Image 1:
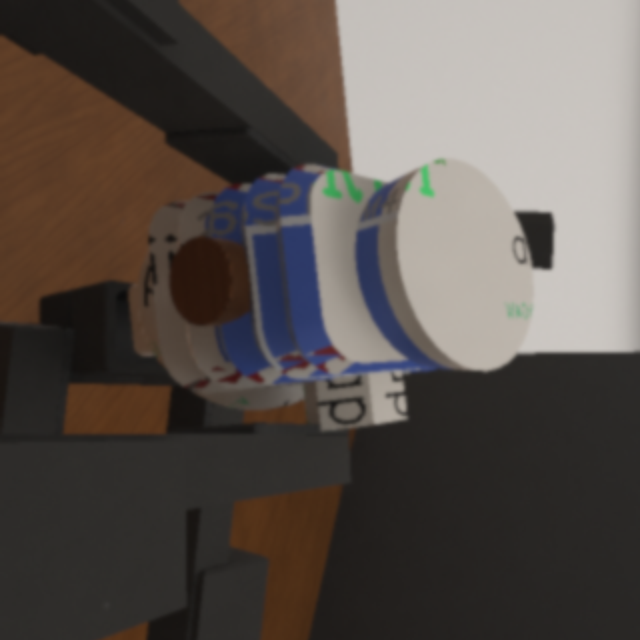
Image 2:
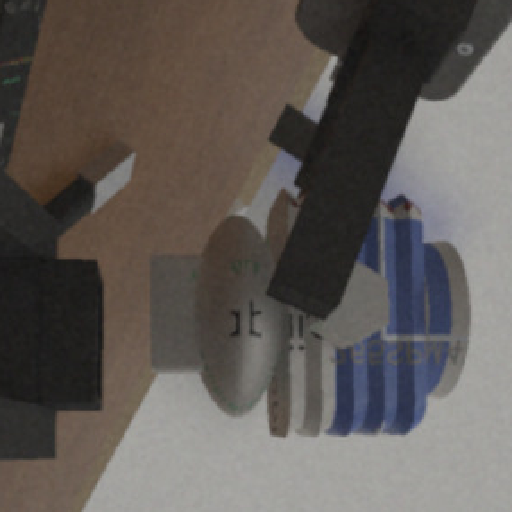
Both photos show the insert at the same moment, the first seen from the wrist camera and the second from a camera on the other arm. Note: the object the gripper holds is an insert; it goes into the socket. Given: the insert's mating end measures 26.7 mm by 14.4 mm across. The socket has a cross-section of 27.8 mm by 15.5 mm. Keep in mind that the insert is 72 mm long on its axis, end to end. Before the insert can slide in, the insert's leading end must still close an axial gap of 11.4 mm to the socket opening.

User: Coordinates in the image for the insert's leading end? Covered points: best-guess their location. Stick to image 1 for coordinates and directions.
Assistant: (190, 320)
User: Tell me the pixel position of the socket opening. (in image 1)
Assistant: (178, 331)
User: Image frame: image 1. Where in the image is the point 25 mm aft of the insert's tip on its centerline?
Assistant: (277, 303)
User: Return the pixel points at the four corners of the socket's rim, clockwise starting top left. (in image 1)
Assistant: (115, 288), (232, 305), (233, 368), (115, 362)
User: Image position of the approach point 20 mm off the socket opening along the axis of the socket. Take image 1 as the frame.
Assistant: (242, 319)
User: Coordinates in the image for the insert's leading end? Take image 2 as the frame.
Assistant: (151, 315)
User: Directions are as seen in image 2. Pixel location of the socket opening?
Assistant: (100, 338)
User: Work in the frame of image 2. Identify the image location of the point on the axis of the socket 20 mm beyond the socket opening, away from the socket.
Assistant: (188, 338)
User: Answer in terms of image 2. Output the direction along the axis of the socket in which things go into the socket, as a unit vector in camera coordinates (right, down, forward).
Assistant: [-0.98, 0.00, -0.22]
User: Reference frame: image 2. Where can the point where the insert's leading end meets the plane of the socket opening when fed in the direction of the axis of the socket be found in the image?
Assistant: (100, 314)
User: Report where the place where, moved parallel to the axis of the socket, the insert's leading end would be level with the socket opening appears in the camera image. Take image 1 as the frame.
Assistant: (154, 328)
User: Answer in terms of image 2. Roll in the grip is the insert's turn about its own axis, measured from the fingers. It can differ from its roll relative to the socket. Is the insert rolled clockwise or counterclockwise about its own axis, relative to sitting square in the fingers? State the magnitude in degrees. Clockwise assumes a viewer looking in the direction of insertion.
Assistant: 6 degrees counterclockwise
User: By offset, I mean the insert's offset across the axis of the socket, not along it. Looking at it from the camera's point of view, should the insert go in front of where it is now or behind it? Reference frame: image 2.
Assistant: front
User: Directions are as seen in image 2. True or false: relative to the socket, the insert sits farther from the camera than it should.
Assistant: True
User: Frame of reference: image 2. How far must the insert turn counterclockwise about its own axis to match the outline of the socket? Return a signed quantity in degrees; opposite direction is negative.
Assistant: -6
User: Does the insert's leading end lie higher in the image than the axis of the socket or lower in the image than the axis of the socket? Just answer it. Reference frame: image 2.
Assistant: higher
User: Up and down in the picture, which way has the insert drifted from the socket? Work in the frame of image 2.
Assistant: Up
